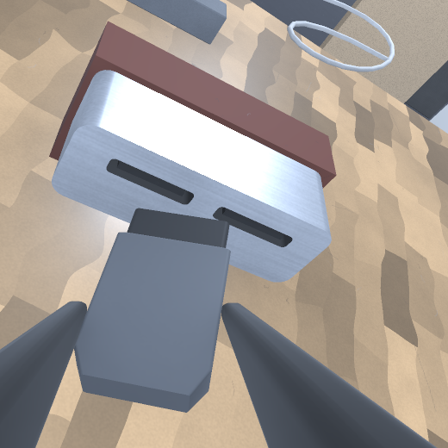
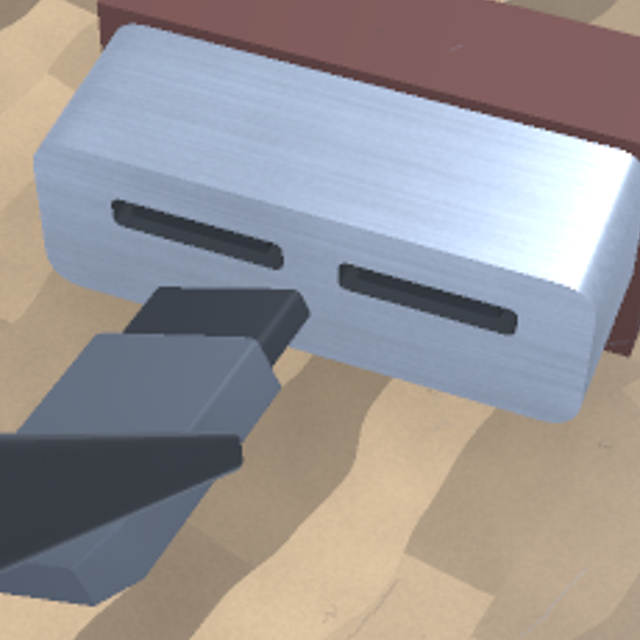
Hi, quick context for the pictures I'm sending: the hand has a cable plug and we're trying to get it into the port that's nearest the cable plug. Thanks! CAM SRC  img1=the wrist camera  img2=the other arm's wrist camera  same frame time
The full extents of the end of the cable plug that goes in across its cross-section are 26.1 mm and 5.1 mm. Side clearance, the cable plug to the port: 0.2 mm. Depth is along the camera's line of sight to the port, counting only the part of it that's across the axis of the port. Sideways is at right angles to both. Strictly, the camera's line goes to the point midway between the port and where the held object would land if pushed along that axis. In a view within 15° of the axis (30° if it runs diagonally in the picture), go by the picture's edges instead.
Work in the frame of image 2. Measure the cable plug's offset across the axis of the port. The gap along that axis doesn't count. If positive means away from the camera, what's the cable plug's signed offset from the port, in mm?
-5 mm
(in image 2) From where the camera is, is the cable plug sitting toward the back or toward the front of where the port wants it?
front
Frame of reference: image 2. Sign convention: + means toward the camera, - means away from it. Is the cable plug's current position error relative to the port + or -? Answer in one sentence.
The error is +.
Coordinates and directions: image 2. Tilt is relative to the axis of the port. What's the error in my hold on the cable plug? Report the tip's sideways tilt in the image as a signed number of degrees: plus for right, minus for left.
7°
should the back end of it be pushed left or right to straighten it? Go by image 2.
right
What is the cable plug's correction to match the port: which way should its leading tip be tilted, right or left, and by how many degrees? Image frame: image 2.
Left, 7 degrees
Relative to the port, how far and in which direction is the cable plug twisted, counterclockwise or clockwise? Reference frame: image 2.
It's twisted 26° counterclockwise.
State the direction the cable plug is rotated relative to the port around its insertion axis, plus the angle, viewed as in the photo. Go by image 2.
counterclockwise, 26°
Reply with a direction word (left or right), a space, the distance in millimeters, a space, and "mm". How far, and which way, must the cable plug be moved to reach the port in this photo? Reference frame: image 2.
left 9 mm
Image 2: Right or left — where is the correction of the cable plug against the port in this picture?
Left
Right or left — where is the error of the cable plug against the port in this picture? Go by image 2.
Right
